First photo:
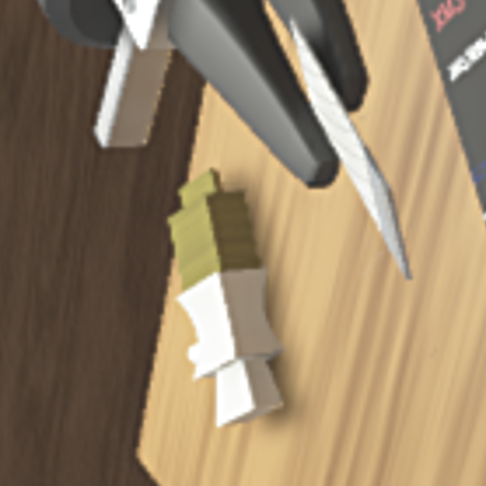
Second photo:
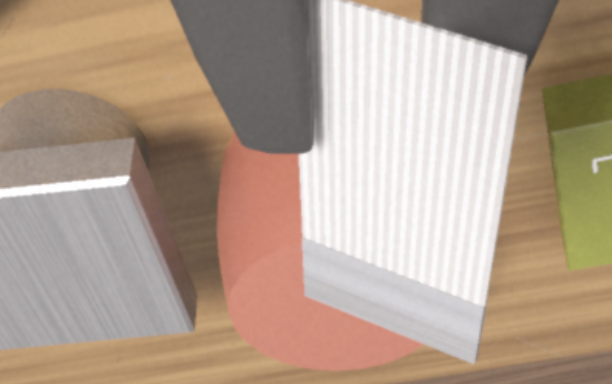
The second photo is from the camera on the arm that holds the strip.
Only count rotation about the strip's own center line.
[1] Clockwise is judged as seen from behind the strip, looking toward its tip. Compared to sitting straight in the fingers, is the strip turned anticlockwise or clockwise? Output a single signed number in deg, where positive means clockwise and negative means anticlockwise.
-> 27
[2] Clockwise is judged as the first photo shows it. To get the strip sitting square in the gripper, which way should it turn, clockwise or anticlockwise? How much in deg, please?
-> Clockwise, 27 deg
